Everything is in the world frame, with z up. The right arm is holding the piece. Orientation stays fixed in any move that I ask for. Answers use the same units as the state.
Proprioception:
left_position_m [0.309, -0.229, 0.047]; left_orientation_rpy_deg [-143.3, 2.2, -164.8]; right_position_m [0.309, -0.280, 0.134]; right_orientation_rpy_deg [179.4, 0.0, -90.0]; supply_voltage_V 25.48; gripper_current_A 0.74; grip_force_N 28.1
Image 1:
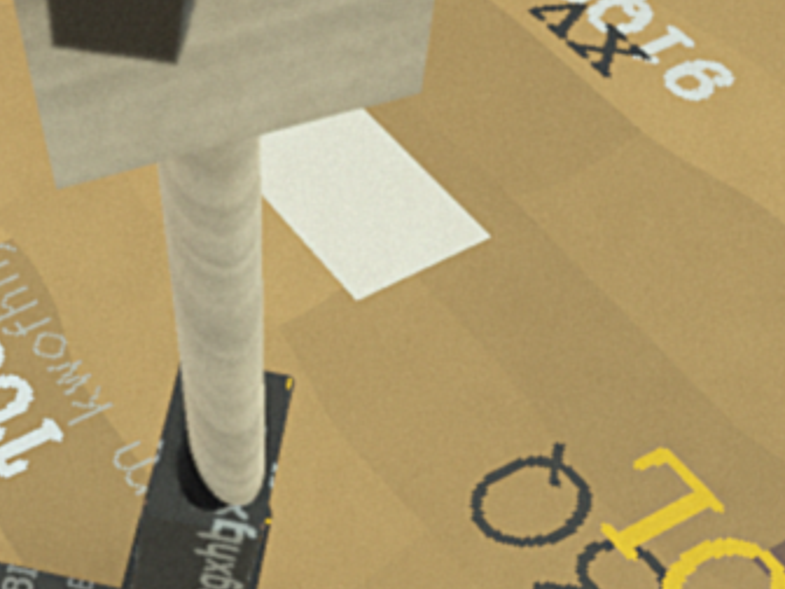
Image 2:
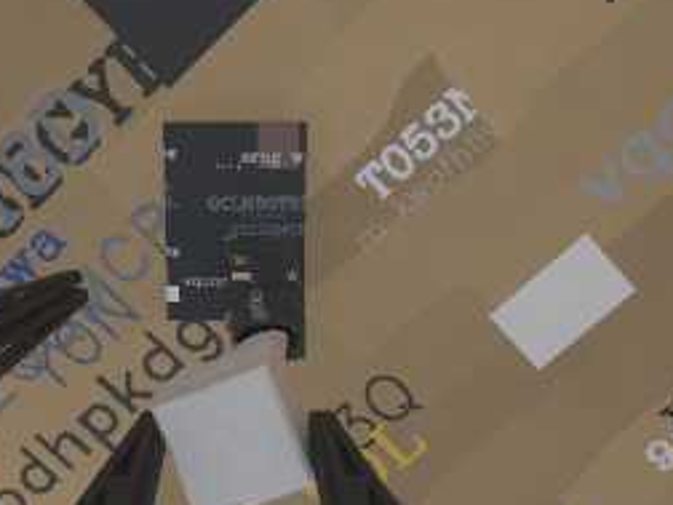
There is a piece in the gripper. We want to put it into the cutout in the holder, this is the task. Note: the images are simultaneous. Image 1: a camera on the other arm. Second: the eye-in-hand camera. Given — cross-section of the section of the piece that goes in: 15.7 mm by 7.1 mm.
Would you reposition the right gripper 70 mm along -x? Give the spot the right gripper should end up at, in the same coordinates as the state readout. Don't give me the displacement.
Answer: [0.239, -0.280, 0.134]
